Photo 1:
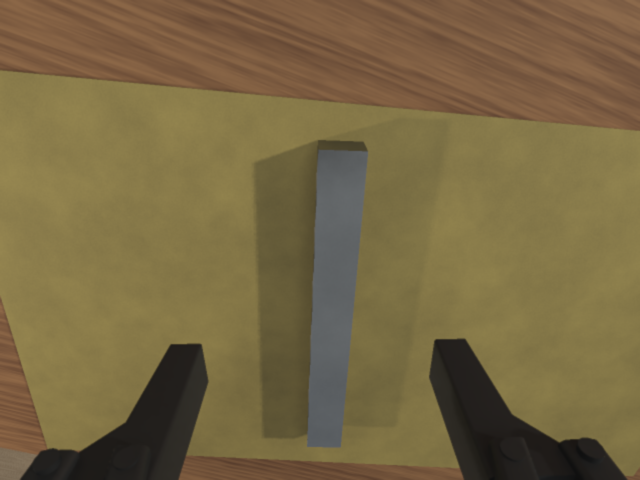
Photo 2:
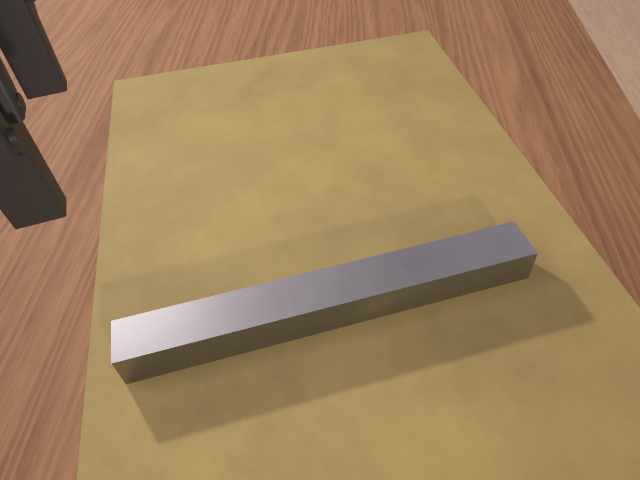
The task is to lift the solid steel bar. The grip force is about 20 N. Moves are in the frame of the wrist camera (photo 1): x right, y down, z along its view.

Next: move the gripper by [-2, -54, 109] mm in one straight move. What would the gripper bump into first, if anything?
Nothing

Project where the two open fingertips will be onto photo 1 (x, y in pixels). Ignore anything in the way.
[258, 203] and [373, 201]

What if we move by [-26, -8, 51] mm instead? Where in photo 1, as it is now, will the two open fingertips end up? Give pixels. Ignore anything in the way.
[176, 305] and [332, 302]

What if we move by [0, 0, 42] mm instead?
[236, 330] and [401, 327]

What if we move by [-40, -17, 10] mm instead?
[84, 298] and [291, 294]

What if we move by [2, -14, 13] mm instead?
[222, 304] and [425, 301]

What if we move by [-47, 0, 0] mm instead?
[36, 363] and [263, 359]

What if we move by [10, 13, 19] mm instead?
[251, 385] and [445, 381]

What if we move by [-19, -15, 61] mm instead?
[201, 286] and [348, 283]

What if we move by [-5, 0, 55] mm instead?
[229, 323] and [382, 320]
